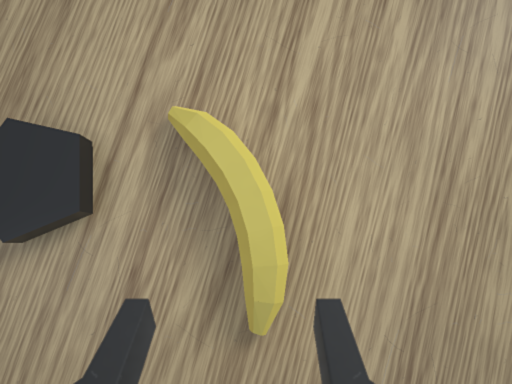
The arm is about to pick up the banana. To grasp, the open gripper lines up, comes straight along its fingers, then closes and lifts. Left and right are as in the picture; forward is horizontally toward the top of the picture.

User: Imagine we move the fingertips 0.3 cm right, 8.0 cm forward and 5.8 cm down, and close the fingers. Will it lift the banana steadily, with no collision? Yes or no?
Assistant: No
